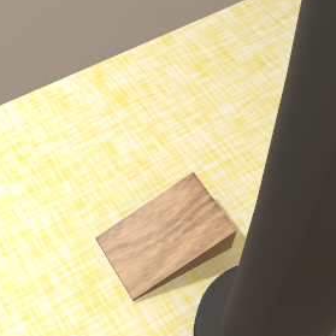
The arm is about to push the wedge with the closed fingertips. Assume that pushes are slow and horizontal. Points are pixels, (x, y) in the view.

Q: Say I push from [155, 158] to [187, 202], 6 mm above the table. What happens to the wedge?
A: It slides, and turns clockwise by about 20° (seen from above).
